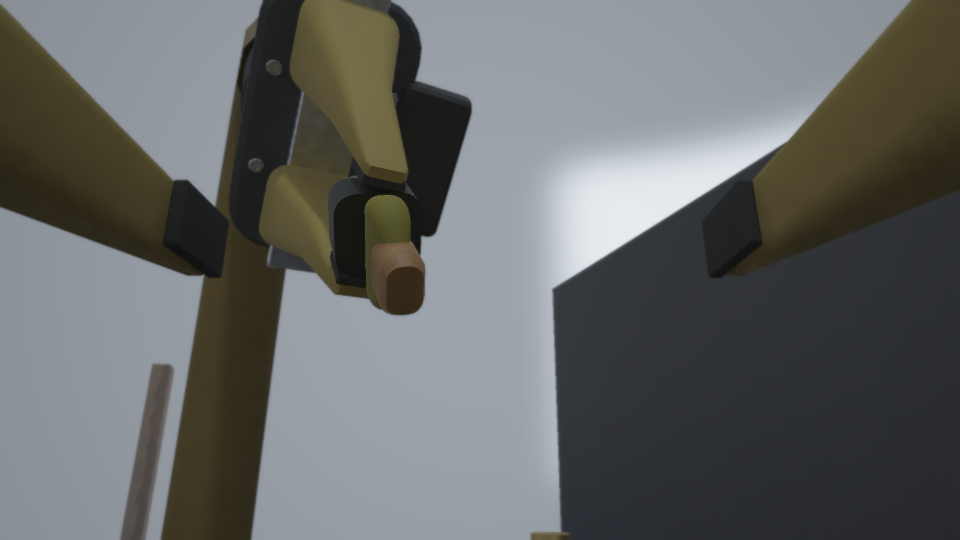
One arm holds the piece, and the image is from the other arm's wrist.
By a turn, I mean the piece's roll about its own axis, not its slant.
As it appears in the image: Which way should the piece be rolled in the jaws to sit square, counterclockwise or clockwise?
clockwise
